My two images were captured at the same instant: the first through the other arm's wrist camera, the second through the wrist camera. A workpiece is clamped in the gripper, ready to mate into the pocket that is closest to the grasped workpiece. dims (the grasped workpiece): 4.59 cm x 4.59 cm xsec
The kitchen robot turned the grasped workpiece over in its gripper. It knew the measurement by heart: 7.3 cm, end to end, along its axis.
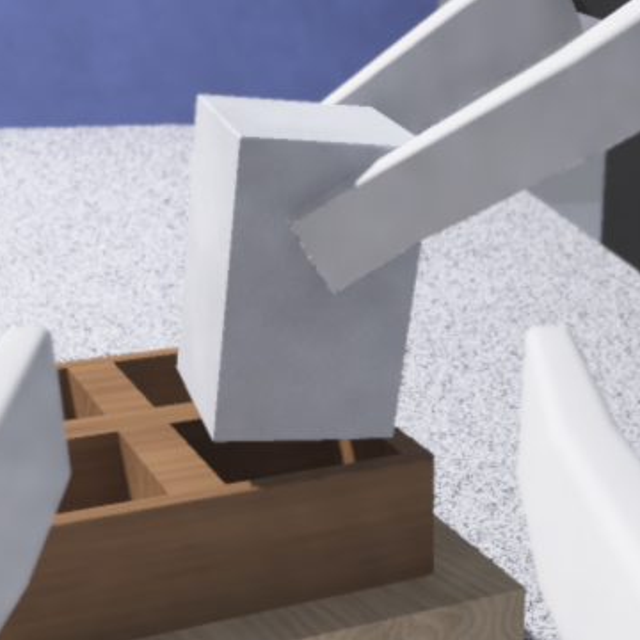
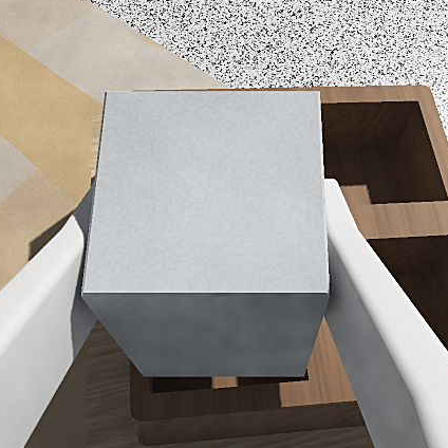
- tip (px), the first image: [281, 403]
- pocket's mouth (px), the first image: [282, 438]
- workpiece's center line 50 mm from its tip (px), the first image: [301, 215]
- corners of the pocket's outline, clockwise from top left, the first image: [168, 423], [329, 398], [402, 453], [225, 484]
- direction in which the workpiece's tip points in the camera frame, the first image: [-0.13, 0.91, 0.40]
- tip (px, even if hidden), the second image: [225, 300]
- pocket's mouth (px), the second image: [223, 313]
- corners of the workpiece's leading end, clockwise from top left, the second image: [155, 232], [297, 232], [301, 374], [145, 374]
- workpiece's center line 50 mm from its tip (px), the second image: [215, 232]
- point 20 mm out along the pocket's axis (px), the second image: [227, 285]
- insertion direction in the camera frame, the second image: [-0.09, 0.51, 0.86]
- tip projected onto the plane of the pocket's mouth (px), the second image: [223, 313]
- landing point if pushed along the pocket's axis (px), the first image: [282, 438]
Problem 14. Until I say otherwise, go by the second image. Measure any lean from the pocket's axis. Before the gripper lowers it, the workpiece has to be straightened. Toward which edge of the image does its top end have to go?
Right
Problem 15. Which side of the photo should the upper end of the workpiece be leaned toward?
The right.
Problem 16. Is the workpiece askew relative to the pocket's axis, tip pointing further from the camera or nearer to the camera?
further
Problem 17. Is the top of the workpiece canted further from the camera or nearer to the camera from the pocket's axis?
nearer
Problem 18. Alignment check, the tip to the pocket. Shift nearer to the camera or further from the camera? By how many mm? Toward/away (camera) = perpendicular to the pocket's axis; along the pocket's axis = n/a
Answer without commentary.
0.0 mm
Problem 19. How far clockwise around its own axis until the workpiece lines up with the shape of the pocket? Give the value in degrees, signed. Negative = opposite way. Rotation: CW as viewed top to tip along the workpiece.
-6
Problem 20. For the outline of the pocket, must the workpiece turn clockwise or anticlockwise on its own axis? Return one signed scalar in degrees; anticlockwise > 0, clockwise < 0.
6
